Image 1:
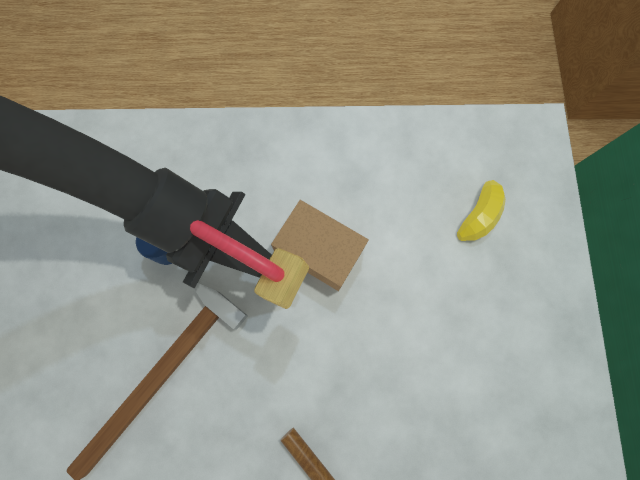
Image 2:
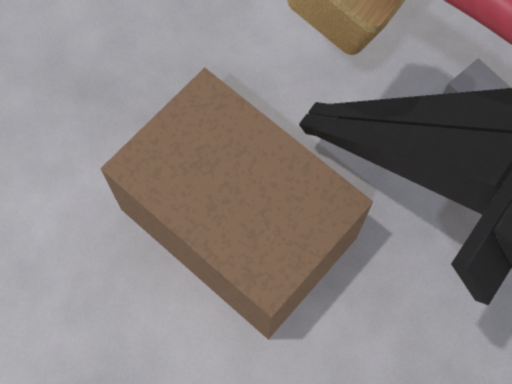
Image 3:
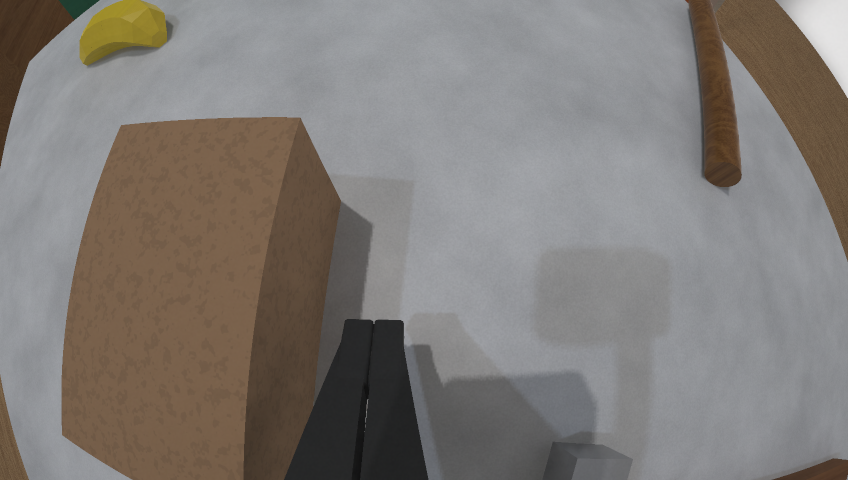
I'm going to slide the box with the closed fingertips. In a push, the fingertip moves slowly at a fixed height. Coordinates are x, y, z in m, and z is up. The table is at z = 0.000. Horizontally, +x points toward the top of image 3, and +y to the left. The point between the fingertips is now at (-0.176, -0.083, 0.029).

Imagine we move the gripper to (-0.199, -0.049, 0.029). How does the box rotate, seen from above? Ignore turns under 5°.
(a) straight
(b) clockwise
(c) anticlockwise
b

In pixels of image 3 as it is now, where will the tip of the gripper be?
(249, 405)

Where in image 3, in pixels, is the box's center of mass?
(200, 308)

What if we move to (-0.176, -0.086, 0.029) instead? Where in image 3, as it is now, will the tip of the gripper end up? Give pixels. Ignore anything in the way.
(390, 328)

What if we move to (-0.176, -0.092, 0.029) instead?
(414, 329)

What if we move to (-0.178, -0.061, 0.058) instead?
(239, 325)

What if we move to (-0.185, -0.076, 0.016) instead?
(355, 361)

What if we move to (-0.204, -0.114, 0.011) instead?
(485, 421)

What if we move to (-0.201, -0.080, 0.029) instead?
(363, 425)
